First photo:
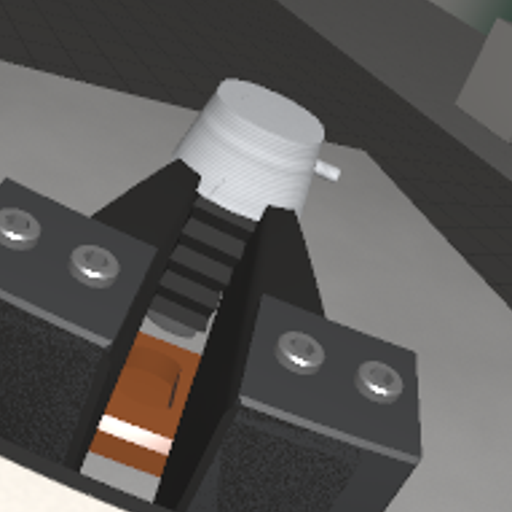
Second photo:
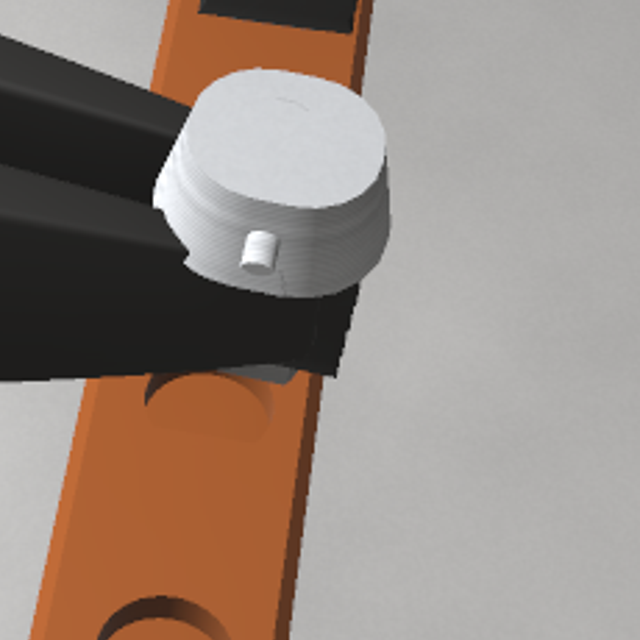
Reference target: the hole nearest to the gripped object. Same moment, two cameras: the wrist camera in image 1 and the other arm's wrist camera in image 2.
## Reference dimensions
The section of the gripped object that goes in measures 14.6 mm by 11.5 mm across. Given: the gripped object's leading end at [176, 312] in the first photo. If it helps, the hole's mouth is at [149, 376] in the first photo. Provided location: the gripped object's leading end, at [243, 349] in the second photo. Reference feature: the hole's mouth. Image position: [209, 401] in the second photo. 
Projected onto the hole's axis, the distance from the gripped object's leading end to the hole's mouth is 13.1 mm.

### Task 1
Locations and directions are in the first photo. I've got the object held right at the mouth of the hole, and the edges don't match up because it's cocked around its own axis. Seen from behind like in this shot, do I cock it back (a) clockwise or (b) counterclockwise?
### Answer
b
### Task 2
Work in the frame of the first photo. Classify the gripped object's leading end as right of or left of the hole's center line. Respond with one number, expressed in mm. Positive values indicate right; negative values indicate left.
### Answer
0.2
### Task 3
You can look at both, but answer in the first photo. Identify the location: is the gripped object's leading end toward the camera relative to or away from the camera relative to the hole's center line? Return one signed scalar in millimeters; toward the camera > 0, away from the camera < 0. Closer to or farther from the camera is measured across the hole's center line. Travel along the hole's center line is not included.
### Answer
-3.3
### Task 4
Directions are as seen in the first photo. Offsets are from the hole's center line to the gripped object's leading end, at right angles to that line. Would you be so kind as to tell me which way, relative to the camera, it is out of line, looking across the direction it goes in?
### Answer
Away from the camera
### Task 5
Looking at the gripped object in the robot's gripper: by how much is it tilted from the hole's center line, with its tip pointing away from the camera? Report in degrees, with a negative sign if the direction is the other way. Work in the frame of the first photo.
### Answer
-1
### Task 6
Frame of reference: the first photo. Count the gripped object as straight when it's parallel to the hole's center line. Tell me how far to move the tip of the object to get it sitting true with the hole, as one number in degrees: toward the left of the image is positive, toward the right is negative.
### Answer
-2°
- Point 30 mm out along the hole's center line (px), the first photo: [204, 243]
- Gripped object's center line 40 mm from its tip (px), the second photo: [284, 144]
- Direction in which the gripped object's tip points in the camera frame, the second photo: [0.00, 0.58, 0.81]
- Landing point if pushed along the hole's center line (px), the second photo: [233, 408]
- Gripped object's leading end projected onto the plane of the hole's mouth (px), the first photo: [154, 366]
